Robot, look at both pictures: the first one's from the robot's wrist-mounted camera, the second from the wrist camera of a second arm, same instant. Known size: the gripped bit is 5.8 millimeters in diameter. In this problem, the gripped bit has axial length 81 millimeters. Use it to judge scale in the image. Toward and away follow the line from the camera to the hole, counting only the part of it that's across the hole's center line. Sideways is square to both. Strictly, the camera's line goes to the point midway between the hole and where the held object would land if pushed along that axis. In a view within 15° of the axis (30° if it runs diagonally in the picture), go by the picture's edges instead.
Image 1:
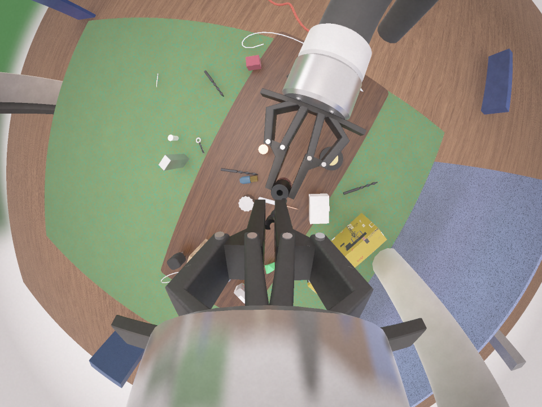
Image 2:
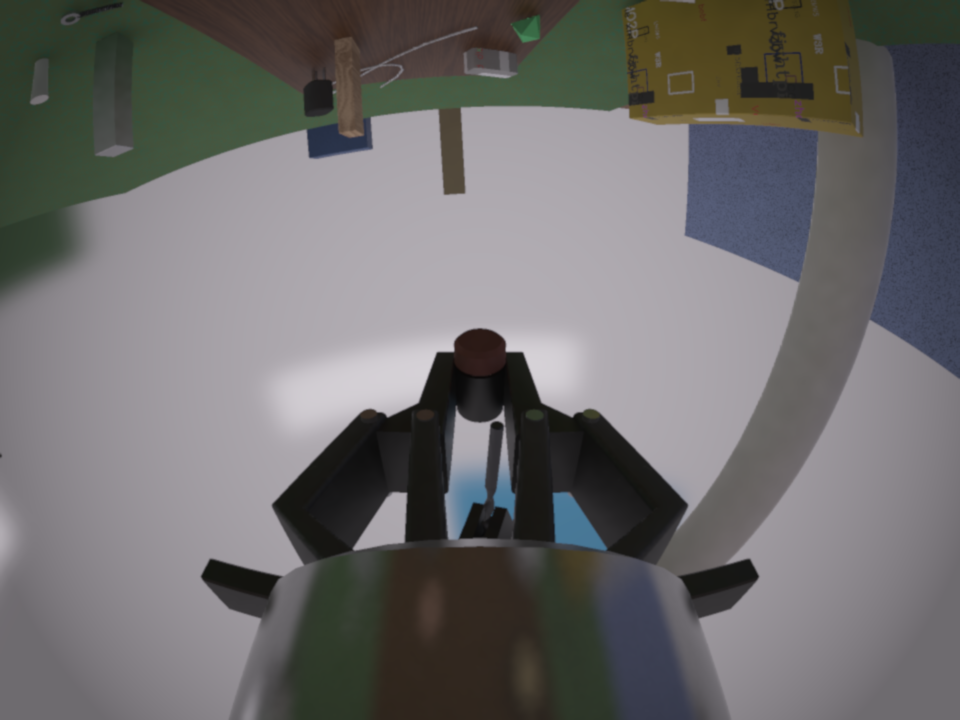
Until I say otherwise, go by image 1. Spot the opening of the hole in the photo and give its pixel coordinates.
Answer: (279, 193)

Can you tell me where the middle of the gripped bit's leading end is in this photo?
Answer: (284, 200)

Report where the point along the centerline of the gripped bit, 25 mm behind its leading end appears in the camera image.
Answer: (280, 206)

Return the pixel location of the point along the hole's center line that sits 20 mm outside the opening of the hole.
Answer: (276, 199)

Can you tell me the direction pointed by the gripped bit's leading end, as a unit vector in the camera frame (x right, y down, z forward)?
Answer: [0.19, -0.20, 0.96]

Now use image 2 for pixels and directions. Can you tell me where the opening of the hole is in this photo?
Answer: (480, 406)

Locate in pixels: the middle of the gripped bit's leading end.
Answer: (497, 424)

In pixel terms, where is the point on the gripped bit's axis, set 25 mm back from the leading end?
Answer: (492, 468)

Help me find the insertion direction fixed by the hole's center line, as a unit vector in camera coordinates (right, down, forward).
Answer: [0.00, -0.80, -0.59]

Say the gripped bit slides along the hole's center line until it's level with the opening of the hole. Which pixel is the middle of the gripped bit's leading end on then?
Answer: (498, 404)

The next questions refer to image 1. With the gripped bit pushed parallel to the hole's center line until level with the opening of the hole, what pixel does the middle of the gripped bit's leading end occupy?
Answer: (285, 197)

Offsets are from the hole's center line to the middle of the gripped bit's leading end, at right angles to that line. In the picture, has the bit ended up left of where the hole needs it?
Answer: No

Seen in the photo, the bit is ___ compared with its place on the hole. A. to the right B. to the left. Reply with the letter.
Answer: A

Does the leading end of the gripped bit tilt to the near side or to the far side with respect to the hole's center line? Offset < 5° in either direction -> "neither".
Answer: Far side

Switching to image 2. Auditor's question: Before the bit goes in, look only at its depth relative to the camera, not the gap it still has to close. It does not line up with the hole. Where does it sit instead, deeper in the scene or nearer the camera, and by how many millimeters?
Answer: Deeper in the scene, 2 mm

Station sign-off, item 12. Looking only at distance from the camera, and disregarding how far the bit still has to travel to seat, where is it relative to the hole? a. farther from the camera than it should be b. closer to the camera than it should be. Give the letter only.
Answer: a

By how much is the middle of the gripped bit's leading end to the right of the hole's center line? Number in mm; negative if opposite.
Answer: +7

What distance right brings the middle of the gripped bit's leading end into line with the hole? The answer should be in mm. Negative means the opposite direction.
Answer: -7
